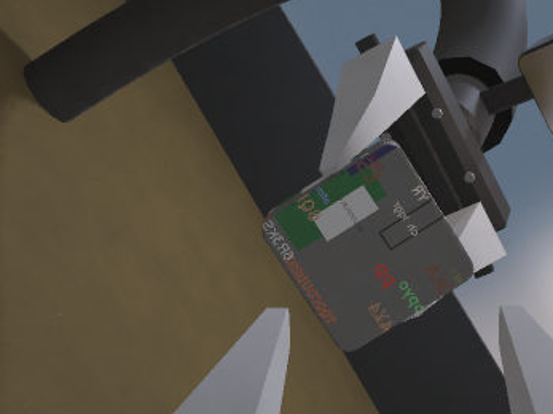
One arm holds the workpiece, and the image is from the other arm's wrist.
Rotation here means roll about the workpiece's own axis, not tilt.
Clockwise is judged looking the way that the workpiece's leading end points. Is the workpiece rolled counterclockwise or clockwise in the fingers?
Clockwise

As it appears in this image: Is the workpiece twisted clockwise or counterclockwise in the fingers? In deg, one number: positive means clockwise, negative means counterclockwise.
-5.1
